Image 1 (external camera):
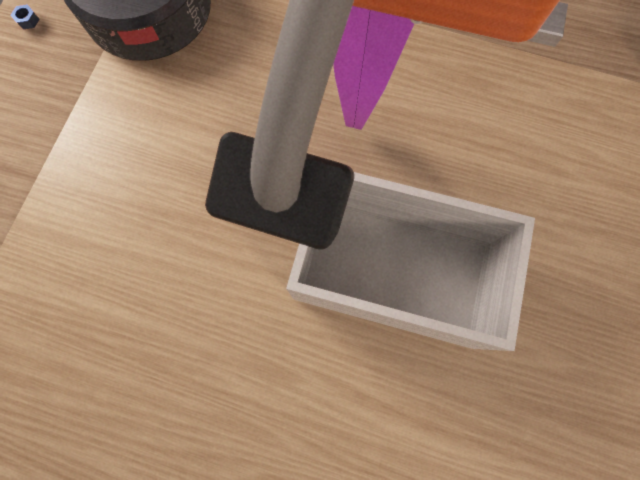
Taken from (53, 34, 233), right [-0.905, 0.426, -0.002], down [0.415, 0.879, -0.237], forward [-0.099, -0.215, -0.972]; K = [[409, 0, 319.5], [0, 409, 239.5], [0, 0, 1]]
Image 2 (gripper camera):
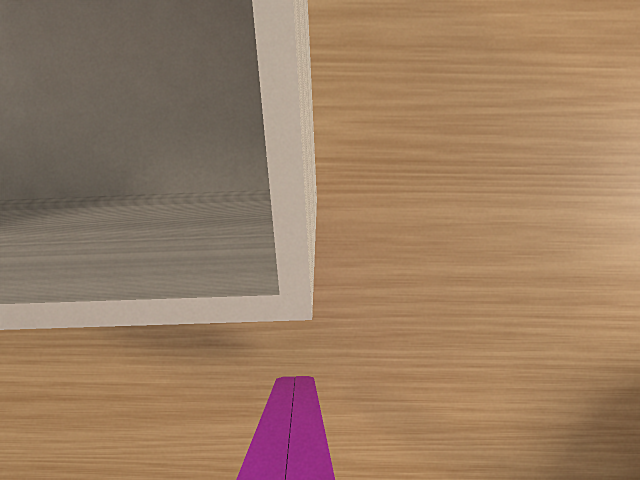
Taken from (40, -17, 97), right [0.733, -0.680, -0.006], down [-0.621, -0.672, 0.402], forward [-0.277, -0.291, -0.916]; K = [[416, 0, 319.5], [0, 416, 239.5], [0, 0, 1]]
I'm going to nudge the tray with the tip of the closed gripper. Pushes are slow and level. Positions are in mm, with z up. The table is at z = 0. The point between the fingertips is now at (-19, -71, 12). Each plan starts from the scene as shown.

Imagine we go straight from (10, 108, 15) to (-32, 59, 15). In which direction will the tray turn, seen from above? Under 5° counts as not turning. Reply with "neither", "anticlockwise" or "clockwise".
anticlockwise

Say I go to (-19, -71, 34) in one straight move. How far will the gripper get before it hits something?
All the way

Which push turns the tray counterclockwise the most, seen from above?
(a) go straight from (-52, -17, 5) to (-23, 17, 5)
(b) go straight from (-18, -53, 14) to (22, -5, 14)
(b)

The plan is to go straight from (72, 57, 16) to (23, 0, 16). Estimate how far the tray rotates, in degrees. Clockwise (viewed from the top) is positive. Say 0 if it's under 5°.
23

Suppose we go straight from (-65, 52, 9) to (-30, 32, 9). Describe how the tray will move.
It slides along with almost no turn.

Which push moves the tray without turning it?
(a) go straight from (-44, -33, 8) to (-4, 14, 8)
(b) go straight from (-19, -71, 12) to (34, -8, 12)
(a)

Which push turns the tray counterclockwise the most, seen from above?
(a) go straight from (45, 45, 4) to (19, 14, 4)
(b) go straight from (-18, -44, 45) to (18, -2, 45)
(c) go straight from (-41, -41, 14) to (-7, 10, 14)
(b)
